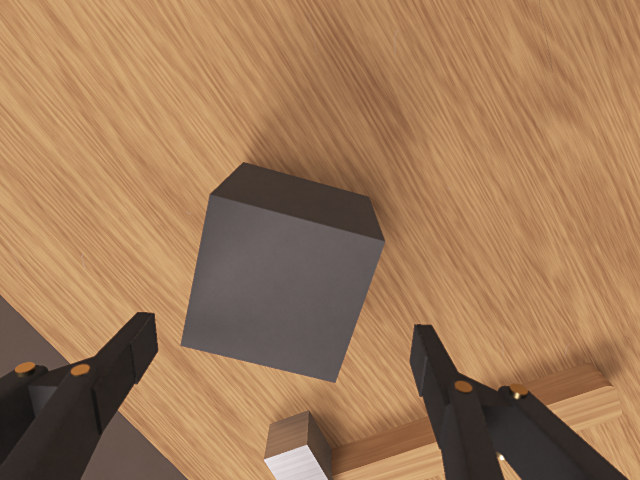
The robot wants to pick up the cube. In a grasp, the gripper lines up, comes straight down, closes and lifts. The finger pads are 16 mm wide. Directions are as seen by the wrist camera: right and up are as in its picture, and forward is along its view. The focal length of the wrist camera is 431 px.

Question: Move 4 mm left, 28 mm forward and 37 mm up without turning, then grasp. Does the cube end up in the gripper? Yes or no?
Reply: Yes

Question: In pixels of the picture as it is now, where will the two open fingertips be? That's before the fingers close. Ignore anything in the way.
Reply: (171, 230) and (387, 239)

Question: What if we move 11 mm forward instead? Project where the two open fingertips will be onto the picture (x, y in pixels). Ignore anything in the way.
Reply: (168, 325) and (406, 336)

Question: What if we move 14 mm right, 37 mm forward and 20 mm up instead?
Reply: (219, 270) and (424, 279)

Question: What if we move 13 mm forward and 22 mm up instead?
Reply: (169, 268) and (404, 278)

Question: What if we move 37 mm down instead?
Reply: (156, 433) and (411, 444)

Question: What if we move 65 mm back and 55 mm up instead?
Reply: (40, 135) and (476, 154)

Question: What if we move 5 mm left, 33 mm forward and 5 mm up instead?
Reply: (174, 303) and (384, 313)

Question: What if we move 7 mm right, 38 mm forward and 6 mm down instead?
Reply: (204, 326) and (409, 335)
